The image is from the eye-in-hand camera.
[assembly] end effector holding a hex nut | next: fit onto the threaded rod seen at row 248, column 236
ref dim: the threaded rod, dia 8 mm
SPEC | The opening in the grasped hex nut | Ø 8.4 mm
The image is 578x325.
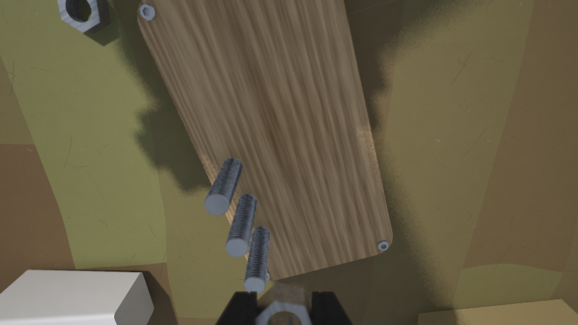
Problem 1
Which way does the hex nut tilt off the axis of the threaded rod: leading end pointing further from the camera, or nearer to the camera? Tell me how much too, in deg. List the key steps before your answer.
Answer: If it were straight, the hex nut would be seen about 48° from end-on
It's seen about 41° from end-on
Its tail end leans 48 - 41 = 7° nearer to the camera, so its leading end points further from the camera
Final answer: further, 7°
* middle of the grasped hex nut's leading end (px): (284, 304)
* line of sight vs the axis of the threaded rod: 40°
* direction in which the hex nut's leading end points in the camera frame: [-0.01, -0.26, 0.96]
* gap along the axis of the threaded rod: 21.7 mm
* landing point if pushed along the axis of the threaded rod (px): (284, 250)
